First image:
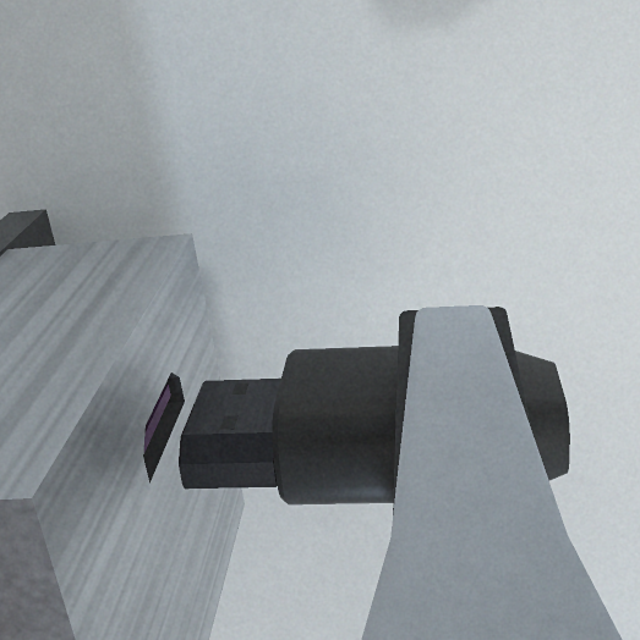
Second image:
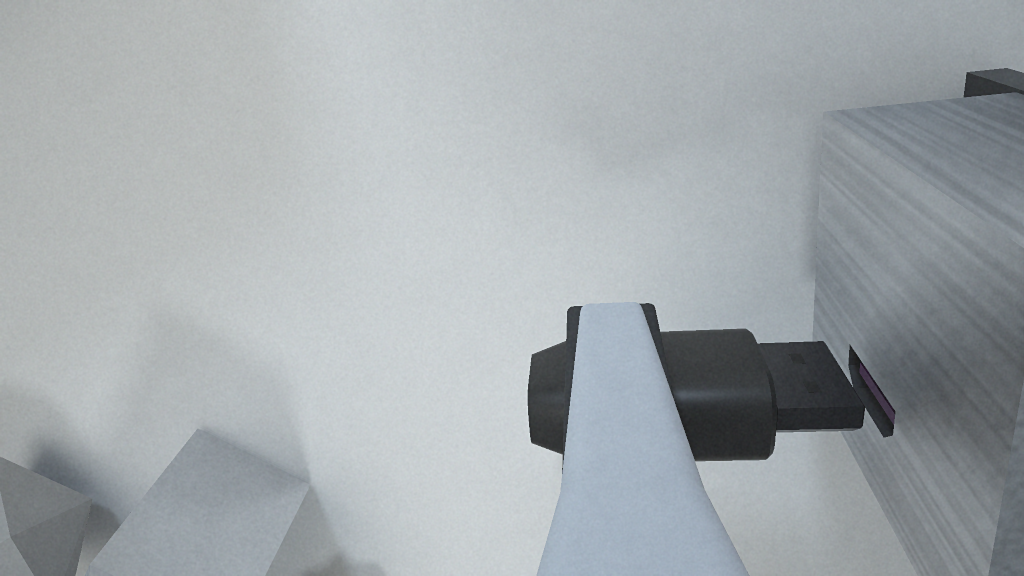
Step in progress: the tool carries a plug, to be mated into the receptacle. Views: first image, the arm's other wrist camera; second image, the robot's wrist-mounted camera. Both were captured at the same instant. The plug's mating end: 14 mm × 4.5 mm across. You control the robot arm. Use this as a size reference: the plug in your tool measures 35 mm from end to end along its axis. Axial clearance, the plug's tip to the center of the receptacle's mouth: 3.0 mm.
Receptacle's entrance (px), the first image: (163, 418)
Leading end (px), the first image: (194, 426)
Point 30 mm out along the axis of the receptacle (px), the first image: (473, 399)
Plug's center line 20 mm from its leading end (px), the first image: (400, 420)
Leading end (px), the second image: (842, 388)
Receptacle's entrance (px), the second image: (869, 393)
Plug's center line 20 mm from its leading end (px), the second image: (661, 393)
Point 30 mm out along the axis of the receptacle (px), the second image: (600, 408)
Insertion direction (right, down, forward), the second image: [0.99, -0.08, -0.12]
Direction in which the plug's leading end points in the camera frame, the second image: [0.99, -0.04, -0.11]
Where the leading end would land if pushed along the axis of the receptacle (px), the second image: (870, 386)
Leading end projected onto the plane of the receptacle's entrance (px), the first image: (165, 427)

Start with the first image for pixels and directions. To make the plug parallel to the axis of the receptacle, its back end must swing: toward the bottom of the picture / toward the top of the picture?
Up

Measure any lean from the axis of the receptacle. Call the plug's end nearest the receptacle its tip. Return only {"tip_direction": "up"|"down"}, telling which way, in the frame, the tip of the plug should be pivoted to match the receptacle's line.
{"tip_direction": "down"}

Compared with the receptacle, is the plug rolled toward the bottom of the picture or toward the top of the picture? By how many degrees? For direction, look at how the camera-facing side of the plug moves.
0 deg

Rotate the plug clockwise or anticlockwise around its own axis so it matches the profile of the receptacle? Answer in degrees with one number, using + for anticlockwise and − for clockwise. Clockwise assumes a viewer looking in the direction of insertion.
0

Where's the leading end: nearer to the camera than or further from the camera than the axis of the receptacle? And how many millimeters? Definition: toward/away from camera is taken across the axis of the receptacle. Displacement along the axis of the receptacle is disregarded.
0 mm

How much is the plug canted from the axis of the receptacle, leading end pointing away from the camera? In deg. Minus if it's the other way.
-1

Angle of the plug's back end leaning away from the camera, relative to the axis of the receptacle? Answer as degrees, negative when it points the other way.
1
